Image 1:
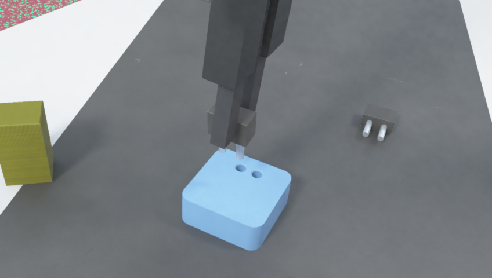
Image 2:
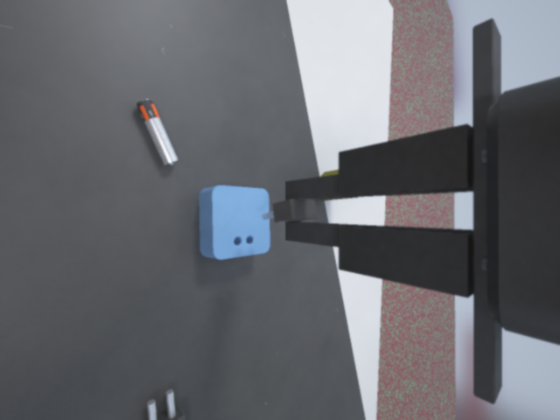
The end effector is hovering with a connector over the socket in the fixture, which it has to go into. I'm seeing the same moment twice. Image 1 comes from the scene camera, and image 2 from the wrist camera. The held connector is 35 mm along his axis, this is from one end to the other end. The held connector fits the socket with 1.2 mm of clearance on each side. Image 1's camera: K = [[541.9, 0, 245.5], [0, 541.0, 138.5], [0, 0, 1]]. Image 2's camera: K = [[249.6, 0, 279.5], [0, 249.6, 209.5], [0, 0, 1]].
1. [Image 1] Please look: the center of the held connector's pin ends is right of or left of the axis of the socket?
left

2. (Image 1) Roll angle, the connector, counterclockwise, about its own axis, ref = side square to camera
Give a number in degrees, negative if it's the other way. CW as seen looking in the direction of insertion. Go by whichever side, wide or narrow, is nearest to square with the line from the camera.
-26

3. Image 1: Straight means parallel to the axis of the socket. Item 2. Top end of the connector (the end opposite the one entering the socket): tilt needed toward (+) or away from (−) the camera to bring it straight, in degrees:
-6°

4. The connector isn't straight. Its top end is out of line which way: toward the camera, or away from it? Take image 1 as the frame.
toward

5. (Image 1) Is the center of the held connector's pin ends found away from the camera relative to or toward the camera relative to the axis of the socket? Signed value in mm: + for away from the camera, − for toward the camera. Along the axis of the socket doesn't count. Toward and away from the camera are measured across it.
-16

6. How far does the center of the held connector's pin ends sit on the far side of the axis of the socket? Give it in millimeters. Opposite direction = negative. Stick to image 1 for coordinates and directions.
-16
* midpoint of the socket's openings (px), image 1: (249, 170)
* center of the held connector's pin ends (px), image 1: (231, 153)
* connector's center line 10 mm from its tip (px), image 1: (231, 142)
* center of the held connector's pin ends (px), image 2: (270, 216)
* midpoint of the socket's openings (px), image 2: (244, 240)
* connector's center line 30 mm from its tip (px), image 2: (299, 210)
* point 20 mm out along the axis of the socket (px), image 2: (259, 242)
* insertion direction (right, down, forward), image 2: [-0.69, 0.05, 0.72]
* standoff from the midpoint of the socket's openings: 27 mm
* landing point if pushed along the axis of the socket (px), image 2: (249, 217)
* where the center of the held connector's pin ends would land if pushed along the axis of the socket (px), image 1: (228, 185)
